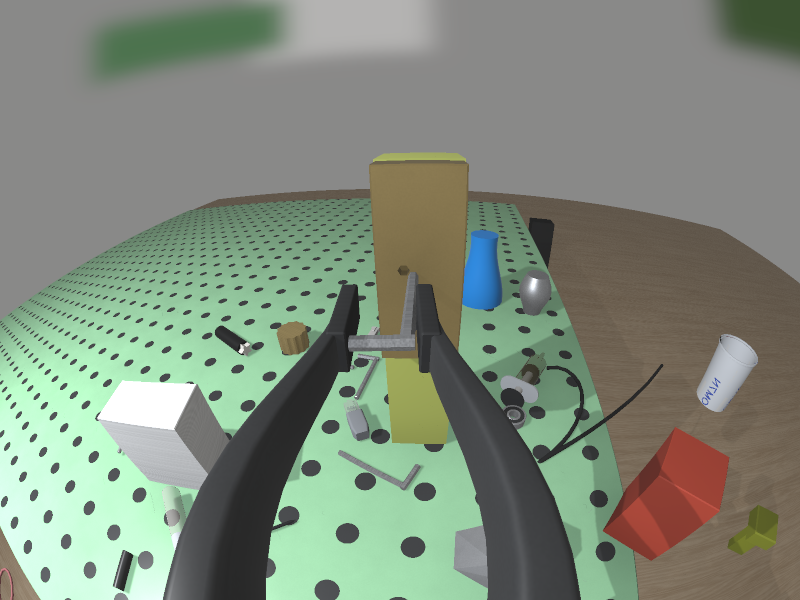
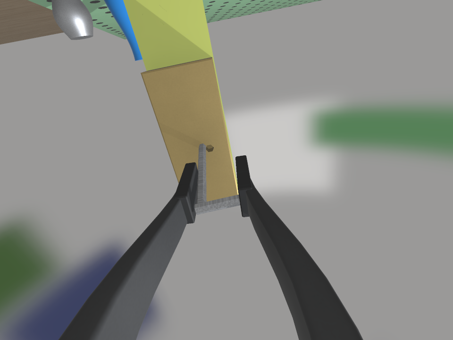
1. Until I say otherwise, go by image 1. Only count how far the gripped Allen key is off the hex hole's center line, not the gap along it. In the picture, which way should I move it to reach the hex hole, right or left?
left
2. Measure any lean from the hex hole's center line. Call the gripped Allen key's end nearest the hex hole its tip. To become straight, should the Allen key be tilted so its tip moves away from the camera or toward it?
It should be tilted so its tip moves toward the camera.
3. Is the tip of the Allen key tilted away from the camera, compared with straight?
Yes
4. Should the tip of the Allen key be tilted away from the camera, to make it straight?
No
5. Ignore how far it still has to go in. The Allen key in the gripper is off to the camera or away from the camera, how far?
Away from the camera, 2 mm.
